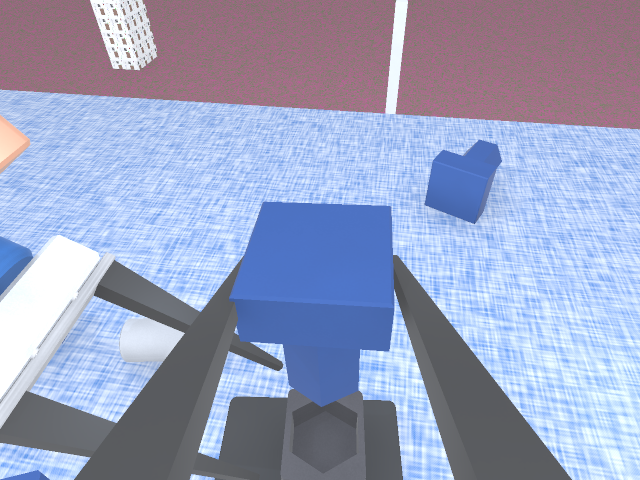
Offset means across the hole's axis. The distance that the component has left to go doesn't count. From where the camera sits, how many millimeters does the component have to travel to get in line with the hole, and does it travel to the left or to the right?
1.0 mm, to the left
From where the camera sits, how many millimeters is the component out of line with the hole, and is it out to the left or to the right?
1.0 mm, to the right
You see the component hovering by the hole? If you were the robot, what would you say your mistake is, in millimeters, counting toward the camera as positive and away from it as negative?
-10.4 mm
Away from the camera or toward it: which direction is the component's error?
Away from the camera.
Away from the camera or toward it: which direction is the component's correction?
Toward the camera.
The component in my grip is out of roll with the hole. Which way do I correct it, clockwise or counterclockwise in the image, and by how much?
Counterclockwise, by 4.0°.
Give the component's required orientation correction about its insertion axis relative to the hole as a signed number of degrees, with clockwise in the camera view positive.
-4.0°
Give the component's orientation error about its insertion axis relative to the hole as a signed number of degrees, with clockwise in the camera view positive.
4.0°
